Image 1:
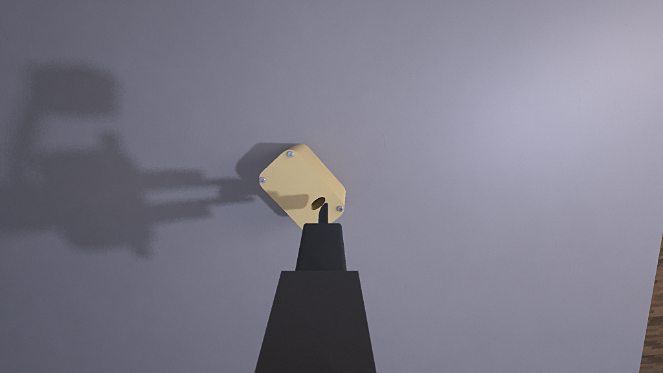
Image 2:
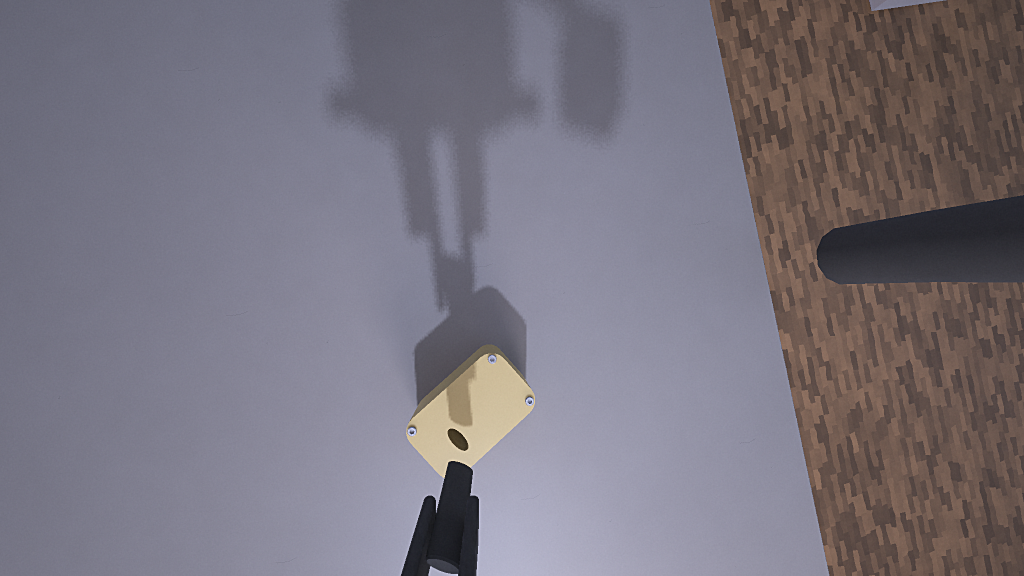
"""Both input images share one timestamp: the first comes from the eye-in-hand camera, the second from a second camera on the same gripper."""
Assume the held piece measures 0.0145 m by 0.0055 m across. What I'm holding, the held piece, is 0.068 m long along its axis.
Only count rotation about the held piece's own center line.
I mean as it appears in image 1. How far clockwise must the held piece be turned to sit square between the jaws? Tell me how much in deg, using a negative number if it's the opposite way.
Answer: -22
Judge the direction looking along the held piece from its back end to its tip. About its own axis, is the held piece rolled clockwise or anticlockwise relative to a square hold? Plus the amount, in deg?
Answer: Clockwise, 22°
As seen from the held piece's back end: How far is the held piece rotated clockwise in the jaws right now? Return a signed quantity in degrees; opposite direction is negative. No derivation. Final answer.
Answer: +22
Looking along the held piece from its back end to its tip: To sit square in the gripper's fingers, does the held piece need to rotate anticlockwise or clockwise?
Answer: Anticlockwise
